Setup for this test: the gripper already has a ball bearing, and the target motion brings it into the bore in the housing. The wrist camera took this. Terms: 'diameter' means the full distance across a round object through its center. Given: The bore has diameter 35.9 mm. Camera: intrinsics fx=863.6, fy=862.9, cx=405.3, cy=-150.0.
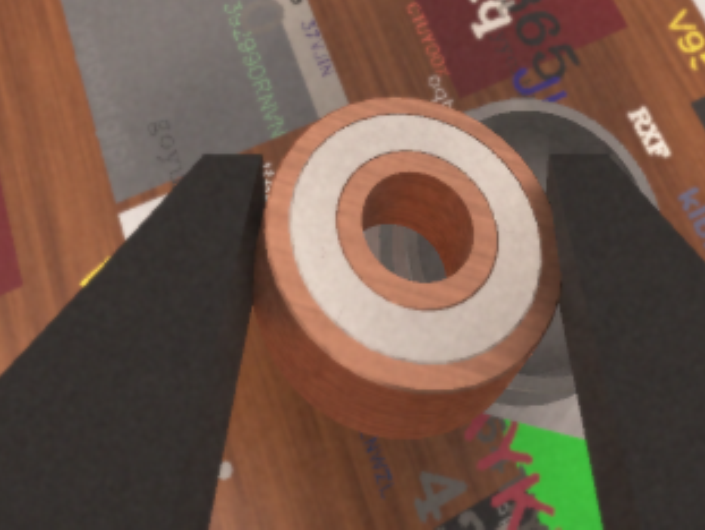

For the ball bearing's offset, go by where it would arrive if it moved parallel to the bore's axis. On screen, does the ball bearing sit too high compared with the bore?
No
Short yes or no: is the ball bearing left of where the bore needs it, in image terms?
Yes
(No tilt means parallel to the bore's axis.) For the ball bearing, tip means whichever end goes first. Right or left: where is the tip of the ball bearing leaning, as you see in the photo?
left
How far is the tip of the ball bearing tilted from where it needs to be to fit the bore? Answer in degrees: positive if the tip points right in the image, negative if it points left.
-6°
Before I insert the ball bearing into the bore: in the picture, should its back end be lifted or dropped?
Dropped
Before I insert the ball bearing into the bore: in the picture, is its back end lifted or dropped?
Lifted
